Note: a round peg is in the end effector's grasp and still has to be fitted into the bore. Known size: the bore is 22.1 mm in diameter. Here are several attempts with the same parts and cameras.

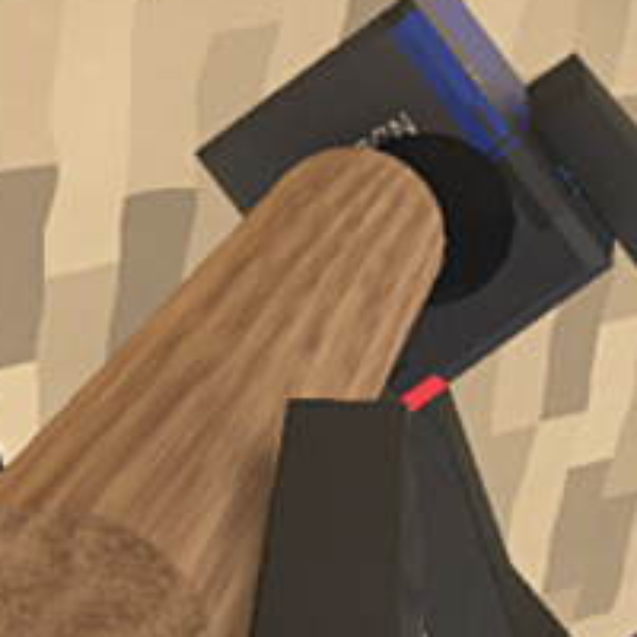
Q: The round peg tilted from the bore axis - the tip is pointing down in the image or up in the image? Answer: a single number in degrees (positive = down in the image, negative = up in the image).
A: -2
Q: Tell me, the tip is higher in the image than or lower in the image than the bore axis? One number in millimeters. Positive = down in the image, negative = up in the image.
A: -0.2
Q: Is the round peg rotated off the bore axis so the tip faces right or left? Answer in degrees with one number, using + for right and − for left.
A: 1
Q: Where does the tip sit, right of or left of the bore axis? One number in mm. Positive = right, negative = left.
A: -7.4
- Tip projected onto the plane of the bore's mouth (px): (366, 217)

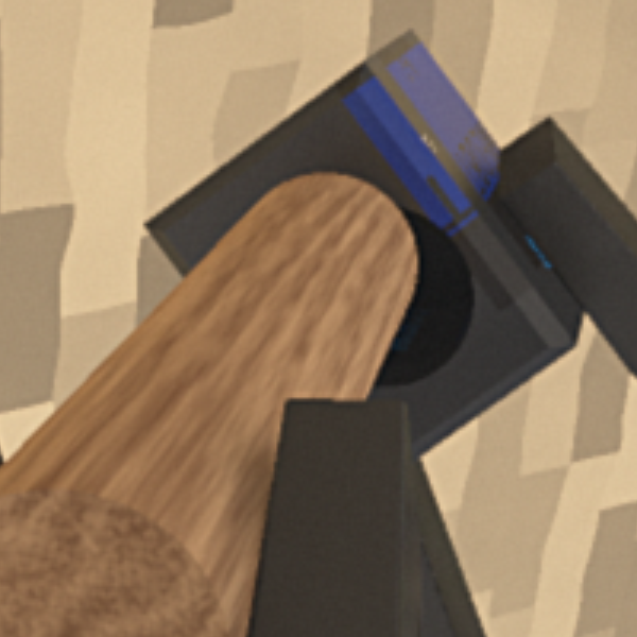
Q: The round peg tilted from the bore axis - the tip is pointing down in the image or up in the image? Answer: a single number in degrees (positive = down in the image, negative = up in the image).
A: 0
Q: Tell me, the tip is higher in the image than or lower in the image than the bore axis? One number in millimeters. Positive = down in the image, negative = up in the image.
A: -4.1
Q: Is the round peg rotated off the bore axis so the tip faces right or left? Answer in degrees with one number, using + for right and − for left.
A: -3
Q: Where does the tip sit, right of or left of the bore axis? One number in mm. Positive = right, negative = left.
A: -6.4
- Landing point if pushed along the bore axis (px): (327, 261)

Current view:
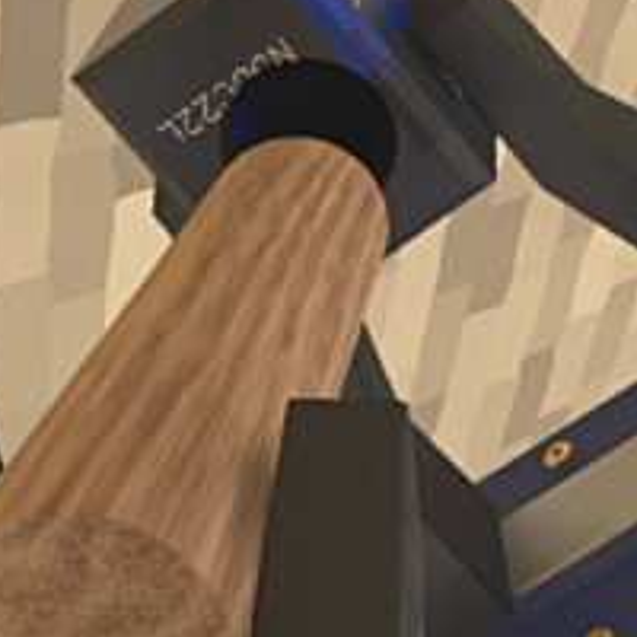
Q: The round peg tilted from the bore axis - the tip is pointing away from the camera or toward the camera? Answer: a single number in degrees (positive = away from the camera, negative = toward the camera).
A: 8
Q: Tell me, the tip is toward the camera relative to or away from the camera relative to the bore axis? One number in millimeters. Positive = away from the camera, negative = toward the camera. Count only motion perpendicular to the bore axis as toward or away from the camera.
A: 5.4
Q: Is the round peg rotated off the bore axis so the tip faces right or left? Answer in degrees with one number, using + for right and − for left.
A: 3
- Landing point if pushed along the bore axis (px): (308, 184)

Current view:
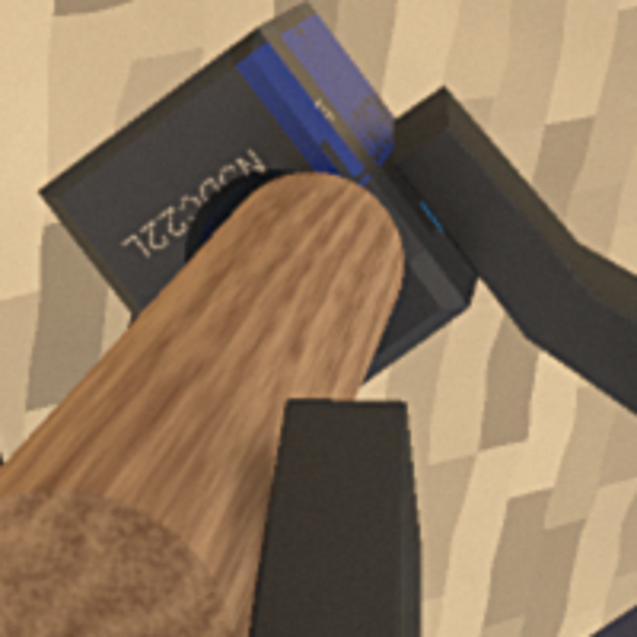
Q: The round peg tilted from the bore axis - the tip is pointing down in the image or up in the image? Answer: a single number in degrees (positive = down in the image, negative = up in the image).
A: 0
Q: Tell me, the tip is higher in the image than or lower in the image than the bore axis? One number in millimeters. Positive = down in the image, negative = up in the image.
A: -0.4
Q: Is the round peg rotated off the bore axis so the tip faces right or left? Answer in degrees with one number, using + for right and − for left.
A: -1
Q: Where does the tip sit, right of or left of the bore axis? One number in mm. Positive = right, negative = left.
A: 4.9
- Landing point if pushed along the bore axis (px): (316, 257)

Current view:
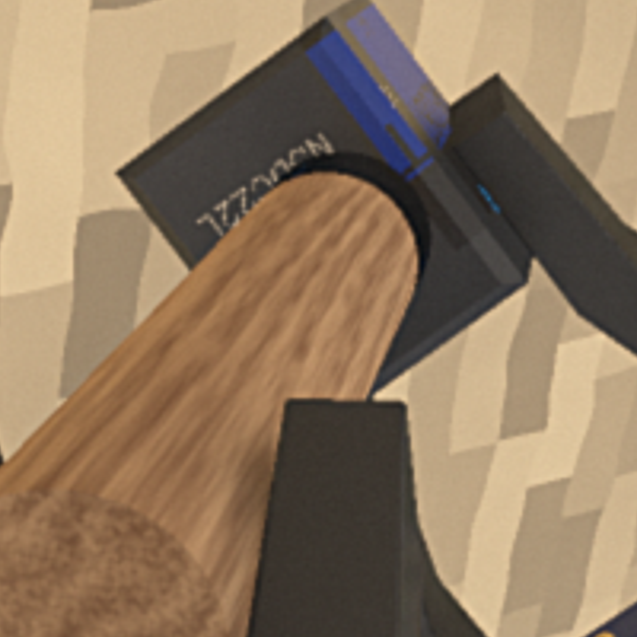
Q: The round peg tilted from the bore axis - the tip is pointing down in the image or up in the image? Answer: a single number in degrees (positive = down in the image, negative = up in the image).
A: 0
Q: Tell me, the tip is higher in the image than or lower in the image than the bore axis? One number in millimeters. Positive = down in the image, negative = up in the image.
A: 0.0
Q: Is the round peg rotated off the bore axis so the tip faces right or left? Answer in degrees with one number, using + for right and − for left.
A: 0
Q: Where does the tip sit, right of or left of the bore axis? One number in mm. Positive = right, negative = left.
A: 0.0
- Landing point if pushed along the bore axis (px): (343, 238)

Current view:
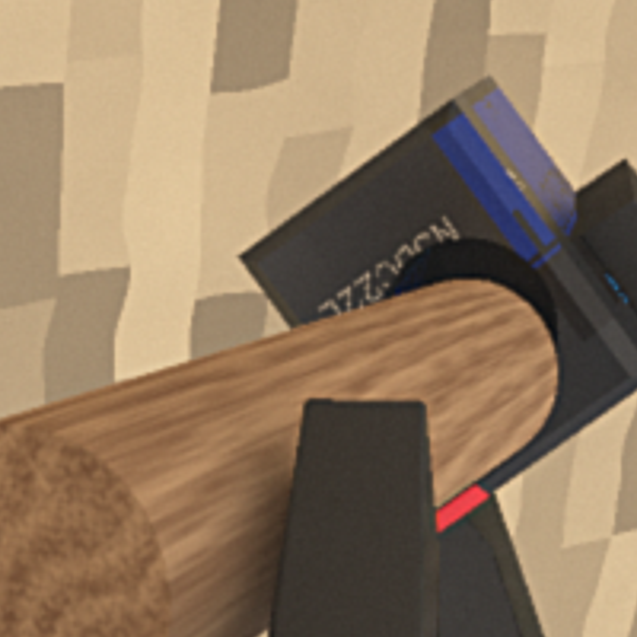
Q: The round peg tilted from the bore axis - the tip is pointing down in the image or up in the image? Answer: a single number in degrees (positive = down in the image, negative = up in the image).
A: 6
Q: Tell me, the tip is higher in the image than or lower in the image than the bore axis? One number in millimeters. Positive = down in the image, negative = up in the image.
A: 3.1
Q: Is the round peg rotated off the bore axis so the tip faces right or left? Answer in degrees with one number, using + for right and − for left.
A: 7
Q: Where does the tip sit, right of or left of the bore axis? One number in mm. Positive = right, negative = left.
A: 1.3
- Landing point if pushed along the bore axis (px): (479, 352)

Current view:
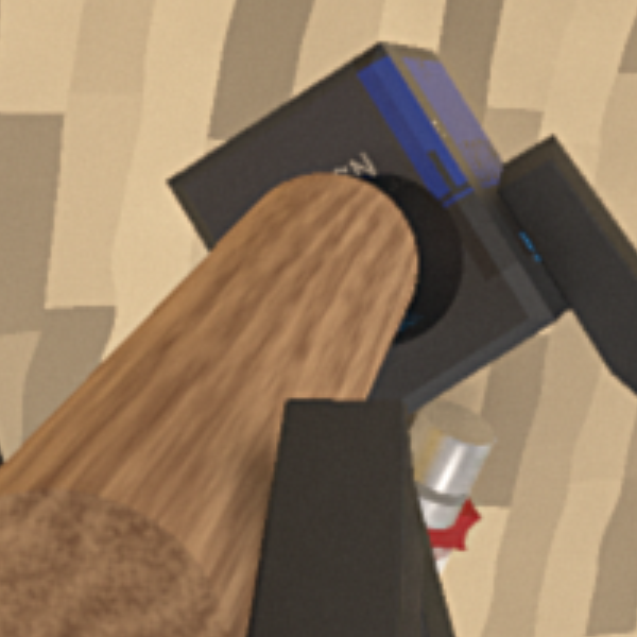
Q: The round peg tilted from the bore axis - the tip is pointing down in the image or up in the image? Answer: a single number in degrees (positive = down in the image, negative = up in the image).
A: -8
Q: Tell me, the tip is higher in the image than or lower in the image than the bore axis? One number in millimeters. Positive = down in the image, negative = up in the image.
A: -1.0
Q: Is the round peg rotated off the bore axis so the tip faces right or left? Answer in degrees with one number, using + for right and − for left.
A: -5
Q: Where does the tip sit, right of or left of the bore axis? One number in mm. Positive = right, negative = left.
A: -2.3
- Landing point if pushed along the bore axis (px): (359, 251)

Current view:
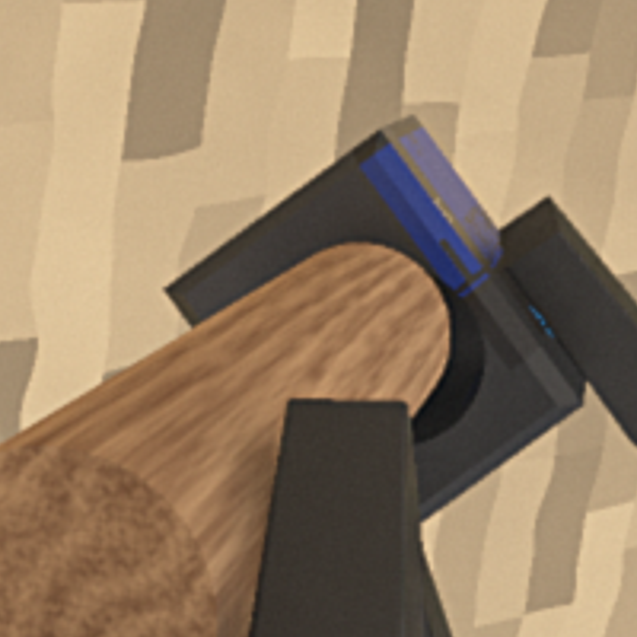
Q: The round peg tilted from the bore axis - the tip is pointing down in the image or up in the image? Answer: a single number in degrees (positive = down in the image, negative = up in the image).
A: 0
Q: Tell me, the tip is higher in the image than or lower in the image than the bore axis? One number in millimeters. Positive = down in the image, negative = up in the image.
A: -4.2
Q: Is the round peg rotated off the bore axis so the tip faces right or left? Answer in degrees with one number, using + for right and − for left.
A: 2
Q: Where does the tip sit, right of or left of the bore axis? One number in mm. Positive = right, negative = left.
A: -3.2
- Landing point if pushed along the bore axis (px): (369, 322)
